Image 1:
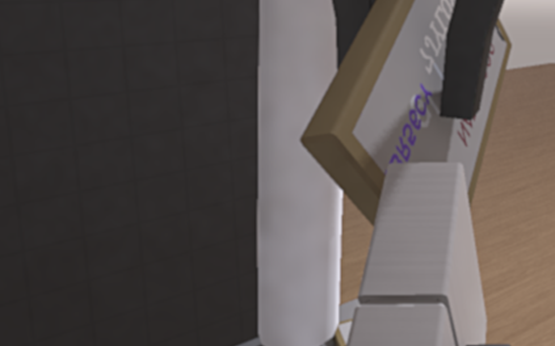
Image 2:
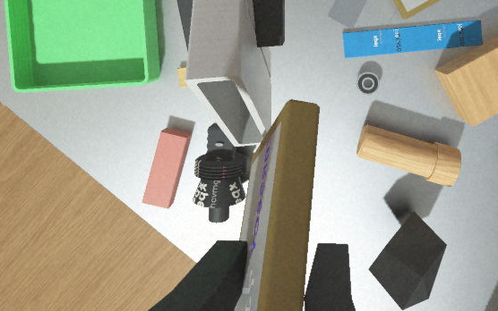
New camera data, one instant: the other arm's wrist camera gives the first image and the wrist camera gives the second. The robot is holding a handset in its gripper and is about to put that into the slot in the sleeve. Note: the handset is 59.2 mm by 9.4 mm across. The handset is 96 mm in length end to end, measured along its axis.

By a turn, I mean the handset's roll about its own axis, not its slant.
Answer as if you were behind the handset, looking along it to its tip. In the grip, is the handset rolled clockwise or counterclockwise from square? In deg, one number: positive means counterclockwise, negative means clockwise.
-21.9
